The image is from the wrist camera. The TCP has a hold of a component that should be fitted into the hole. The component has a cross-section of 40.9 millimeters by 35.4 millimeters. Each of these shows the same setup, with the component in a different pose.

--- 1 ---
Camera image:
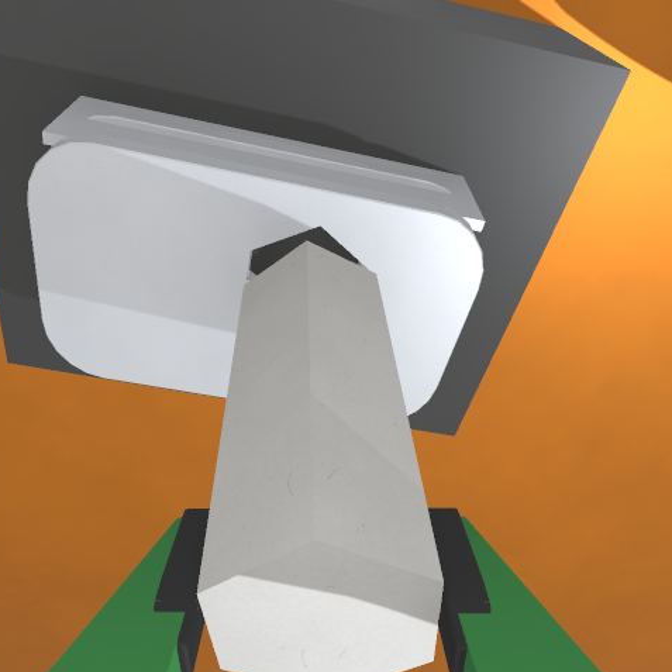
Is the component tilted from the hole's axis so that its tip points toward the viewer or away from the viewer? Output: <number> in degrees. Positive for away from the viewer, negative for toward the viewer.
1.9
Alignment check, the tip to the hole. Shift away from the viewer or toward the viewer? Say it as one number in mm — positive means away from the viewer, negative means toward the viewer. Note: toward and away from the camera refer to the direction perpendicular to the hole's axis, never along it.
2.3
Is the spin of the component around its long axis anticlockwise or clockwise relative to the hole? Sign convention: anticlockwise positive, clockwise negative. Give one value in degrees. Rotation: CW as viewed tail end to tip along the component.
15.5
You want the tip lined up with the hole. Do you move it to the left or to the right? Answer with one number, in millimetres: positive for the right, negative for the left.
-2.0
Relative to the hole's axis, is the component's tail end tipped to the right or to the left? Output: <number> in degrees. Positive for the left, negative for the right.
-1.1
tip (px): x=312, y=315
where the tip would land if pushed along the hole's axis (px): x=312, y=289

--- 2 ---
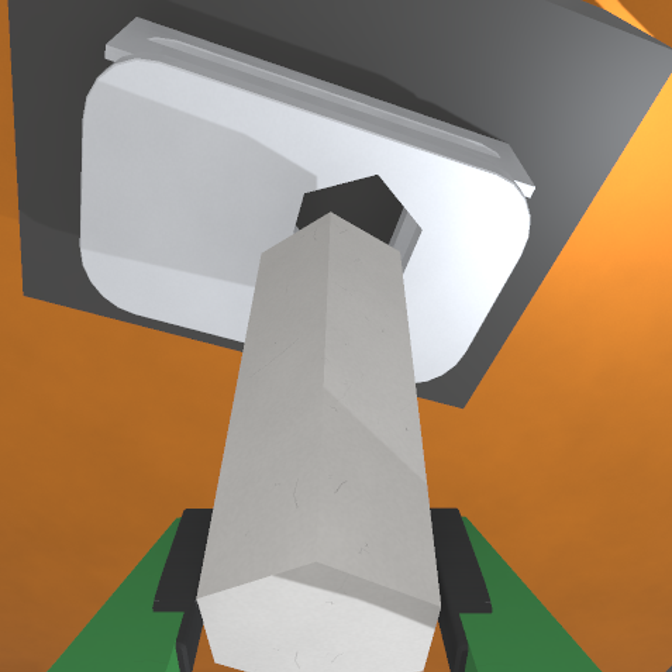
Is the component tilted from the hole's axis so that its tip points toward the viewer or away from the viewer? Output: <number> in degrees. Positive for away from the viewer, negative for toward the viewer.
-2.0
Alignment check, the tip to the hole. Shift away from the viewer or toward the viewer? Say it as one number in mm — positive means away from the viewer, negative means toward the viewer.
1.3
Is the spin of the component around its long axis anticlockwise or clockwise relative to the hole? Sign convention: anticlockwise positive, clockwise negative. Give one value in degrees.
17.7
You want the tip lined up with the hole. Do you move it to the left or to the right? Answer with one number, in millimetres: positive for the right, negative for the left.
6.8
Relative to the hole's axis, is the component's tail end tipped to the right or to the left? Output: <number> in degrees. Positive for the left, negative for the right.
1.6
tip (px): x=329, y=289
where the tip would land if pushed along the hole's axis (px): x=329, y=244

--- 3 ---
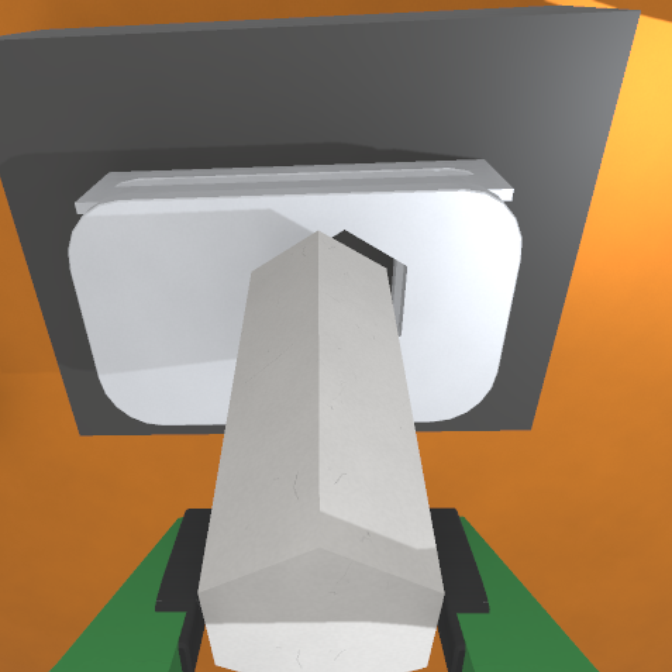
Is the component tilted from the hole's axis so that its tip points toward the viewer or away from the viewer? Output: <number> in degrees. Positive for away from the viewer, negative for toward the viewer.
-5.5
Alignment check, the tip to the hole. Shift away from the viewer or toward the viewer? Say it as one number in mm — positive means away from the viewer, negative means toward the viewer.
5.4
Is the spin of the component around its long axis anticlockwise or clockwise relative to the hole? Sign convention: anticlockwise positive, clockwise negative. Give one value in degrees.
0.0
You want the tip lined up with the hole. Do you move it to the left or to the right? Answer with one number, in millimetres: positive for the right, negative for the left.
7.0
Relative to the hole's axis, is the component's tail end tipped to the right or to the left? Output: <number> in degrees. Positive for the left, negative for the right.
0.4
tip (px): x=318, y=306
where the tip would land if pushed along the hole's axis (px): x=318, y=287

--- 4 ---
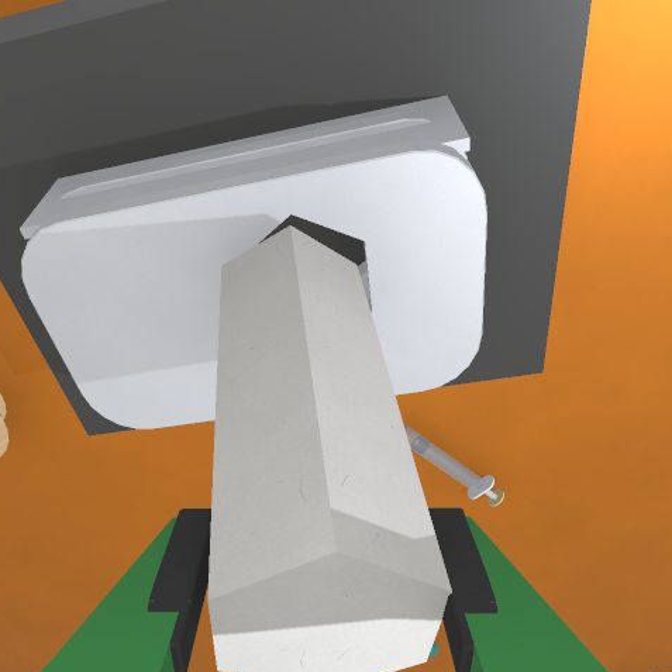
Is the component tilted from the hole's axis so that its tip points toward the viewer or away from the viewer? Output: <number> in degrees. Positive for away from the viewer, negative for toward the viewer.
0.5
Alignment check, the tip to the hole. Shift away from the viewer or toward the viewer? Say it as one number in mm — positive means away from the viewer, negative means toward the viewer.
0.6
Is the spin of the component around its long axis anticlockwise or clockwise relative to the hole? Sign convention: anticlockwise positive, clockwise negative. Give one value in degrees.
-12.1
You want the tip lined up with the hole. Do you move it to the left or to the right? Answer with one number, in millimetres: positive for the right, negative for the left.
4.4
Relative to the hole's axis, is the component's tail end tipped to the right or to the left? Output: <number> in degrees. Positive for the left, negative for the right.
-4.8
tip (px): x=288, y=301
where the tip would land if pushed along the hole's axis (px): x=289, y=286

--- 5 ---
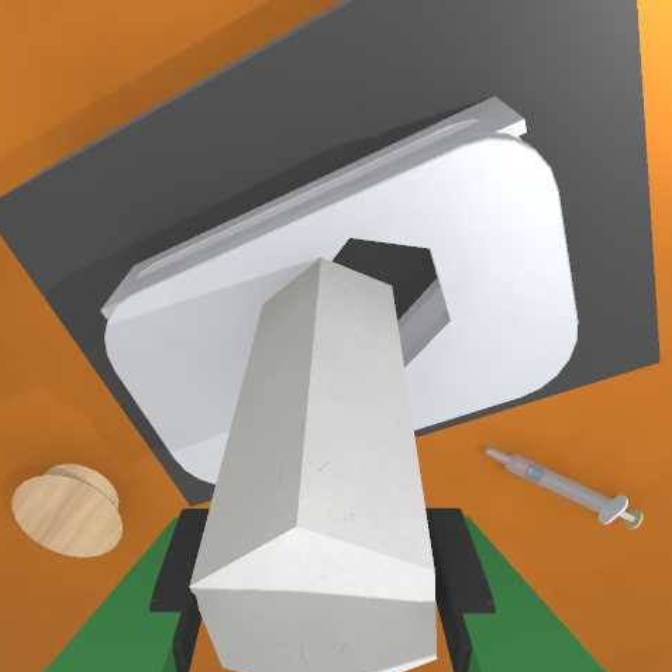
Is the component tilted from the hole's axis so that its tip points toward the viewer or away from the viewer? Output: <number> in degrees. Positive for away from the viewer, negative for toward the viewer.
0.0
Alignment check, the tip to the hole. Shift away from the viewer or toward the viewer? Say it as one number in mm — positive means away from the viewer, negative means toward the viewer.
-4.9
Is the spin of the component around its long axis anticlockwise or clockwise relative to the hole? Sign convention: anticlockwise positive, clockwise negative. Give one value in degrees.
-14.2
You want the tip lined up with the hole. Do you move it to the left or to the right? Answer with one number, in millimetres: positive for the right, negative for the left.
12.6
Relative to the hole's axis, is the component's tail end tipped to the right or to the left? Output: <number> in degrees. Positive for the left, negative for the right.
0.0
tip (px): x=330, y=330
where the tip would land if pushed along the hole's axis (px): x=330, y=330

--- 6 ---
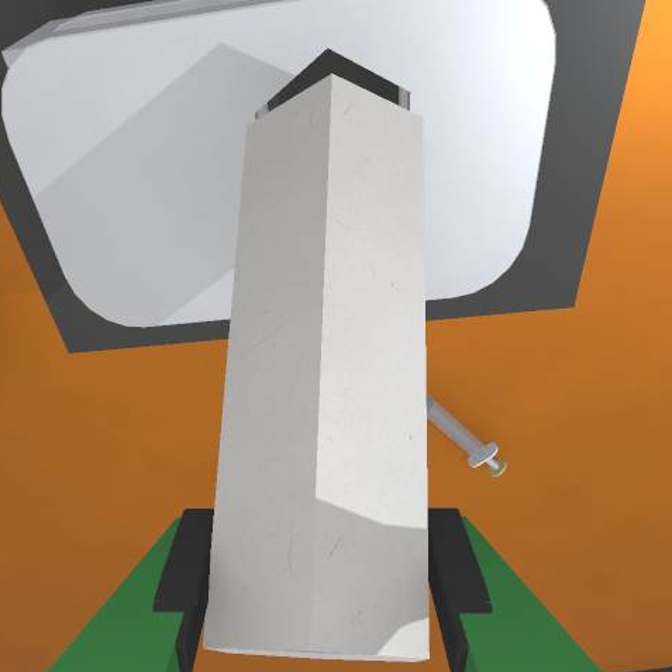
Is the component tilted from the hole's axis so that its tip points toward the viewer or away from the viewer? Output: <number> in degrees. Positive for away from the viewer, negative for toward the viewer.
-27.2
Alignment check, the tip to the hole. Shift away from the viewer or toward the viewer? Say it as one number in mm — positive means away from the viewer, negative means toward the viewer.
4.0
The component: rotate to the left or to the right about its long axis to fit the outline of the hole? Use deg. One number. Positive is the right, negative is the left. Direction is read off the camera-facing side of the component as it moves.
-2.9
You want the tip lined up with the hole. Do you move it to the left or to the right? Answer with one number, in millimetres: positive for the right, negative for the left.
0.0
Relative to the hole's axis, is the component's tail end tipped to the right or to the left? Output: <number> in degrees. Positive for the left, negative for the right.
3.0
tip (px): x=334, y=162
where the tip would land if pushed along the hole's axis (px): x=333, y=133

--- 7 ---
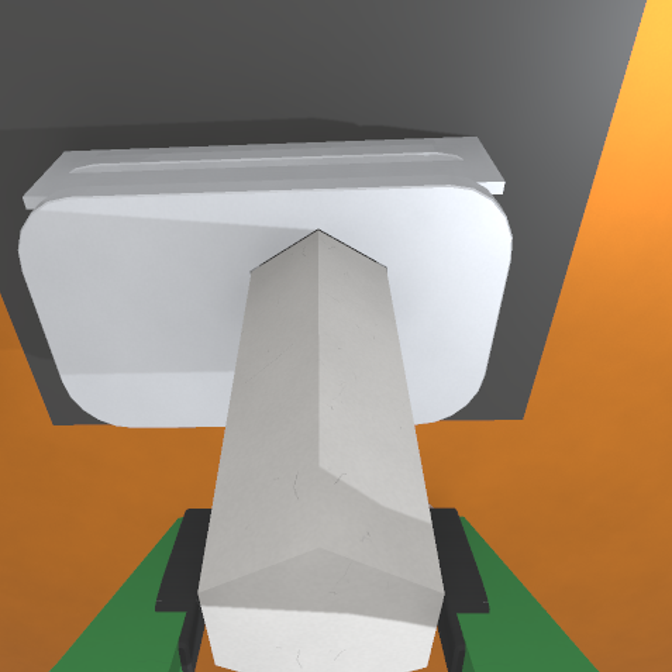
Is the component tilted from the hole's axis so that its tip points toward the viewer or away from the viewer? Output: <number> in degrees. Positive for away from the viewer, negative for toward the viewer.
0.0
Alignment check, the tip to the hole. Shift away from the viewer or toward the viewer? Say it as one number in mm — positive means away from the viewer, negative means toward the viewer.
0.0
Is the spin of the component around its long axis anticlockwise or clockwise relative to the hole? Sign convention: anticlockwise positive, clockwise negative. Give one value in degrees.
0.0
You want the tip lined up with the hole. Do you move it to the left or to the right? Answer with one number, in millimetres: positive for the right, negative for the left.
0.0
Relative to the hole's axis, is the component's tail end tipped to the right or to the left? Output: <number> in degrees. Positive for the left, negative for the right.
0.0
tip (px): x=318, y=306
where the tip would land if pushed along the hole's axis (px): x=318, y=306
